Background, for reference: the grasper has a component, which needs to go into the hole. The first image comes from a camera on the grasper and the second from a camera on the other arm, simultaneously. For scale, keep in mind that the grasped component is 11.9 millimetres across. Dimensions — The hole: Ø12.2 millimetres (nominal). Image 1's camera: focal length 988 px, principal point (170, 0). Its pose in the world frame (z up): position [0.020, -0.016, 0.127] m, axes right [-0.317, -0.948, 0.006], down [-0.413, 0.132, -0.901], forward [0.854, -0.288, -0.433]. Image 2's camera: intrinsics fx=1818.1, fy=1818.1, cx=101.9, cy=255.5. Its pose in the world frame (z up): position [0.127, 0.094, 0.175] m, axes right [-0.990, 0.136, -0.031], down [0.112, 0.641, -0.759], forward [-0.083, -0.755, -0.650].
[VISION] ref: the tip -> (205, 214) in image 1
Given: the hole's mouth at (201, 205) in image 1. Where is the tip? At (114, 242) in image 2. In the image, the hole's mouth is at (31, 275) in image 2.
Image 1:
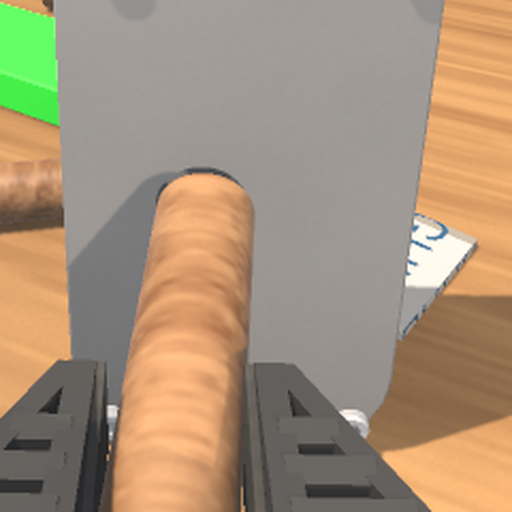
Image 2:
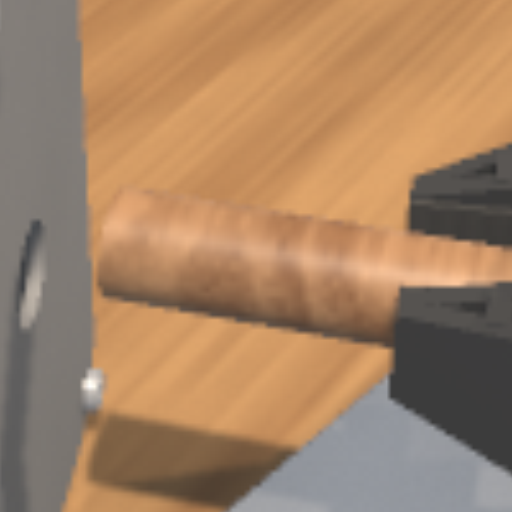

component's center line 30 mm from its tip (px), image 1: (181, 415)
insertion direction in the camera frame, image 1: [0.01, -0.43, 0.90]
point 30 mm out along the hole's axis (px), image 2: (310, 305)
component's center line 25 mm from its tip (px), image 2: (350, 282)
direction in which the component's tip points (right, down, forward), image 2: [-0.96, -0.16, 0.24]
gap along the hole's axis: 9.2 mm
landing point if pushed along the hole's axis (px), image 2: (29, 233)
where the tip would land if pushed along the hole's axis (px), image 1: (204, 169)

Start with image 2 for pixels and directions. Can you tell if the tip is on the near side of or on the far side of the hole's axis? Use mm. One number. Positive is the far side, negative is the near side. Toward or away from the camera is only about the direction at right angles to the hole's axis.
-3.6

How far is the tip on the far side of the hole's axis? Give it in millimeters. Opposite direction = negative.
-3.6

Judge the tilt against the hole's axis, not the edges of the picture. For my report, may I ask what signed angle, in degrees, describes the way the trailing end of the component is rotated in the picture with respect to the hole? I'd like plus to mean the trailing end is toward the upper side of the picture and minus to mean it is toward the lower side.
-3.5°

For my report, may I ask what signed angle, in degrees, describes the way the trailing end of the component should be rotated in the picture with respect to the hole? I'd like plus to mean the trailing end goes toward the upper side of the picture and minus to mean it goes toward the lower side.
+3.5°

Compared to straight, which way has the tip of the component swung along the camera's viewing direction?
Away from the camera

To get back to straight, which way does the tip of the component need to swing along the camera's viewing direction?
Toward the camera

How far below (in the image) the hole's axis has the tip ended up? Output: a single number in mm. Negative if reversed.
-4.4

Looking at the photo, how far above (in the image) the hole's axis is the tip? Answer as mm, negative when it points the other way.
4.4
